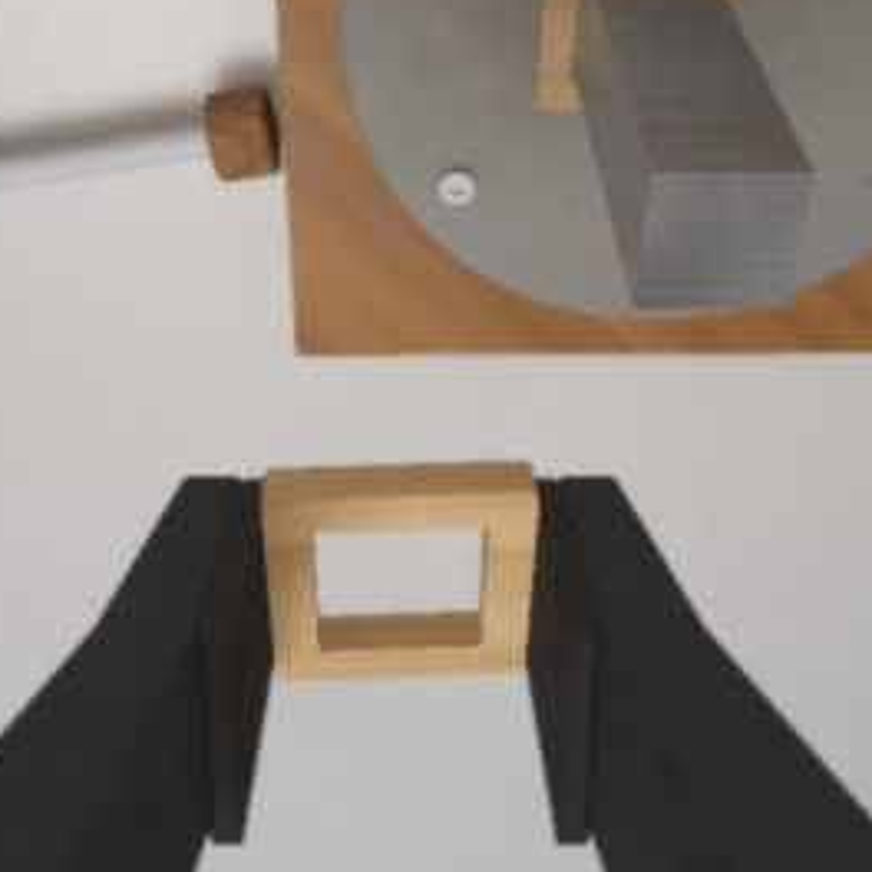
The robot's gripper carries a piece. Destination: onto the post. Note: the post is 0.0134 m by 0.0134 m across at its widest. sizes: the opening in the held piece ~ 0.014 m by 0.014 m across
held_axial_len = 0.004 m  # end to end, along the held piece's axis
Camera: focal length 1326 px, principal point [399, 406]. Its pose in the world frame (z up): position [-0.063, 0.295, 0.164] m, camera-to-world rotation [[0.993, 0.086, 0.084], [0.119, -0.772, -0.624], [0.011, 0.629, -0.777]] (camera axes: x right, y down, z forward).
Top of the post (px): [721, 242]
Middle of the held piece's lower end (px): [398, 556]
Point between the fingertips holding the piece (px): [399, 566]
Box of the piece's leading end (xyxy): [262, 457, 533, 646]
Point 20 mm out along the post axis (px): [775, 388]
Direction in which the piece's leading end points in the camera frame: [-0.05, -0.63, 0.78]
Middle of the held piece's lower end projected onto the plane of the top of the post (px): [396, 428]
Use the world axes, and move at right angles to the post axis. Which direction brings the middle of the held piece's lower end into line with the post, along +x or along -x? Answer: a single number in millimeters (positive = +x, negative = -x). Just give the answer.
25.0
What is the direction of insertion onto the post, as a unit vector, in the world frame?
[0.00, 0.00, -1.00]
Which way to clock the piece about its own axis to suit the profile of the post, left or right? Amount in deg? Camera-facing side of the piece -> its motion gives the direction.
Right, 0.2 degrees
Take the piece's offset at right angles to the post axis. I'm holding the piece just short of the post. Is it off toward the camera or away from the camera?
It's off away from the camera.
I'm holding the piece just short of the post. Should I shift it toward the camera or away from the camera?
I should shift it toward the camera.
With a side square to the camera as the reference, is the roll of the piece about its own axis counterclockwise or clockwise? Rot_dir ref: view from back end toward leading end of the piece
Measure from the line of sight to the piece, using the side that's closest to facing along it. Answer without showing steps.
Clockwise
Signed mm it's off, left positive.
31.1 mm
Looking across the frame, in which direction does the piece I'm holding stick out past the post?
To the left.
